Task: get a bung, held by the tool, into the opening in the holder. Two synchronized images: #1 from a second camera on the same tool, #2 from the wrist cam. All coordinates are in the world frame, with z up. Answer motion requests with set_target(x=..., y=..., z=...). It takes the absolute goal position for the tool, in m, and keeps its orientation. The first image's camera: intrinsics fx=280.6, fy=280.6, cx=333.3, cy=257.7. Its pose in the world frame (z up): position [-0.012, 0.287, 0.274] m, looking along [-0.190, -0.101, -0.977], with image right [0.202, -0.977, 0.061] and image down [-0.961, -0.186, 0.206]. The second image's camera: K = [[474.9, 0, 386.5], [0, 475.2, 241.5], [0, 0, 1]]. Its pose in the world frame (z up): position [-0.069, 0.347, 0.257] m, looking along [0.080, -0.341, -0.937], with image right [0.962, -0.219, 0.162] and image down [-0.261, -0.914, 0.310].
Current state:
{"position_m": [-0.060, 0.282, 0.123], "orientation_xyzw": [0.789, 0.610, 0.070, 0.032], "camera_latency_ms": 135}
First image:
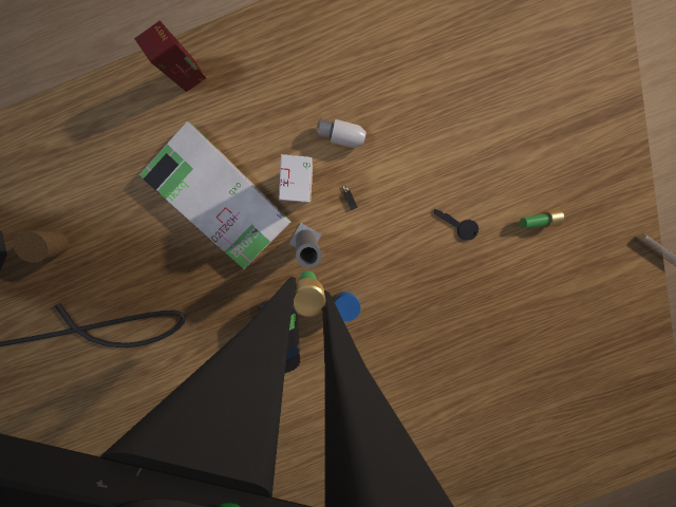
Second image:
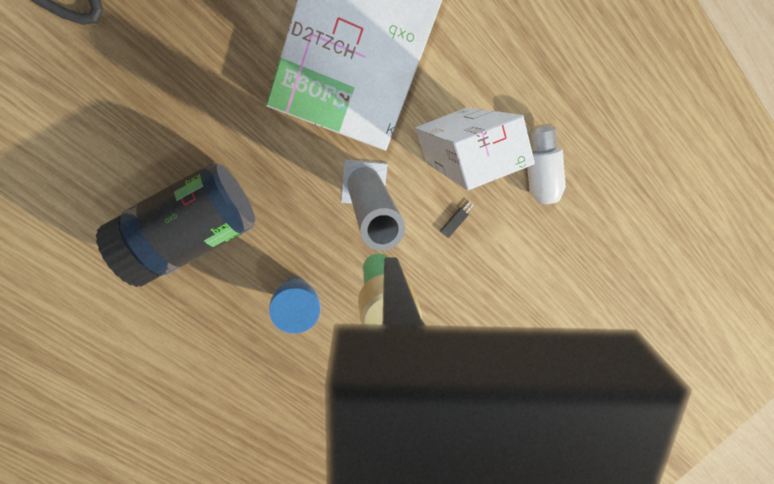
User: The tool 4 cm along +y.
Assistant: set_target(x=-0.060, y=0.322, z=0.123)
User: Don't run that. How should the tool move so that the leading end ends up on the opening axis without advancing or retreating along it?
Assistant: set_target(x=-0.053, y=0.281, z=0.123)
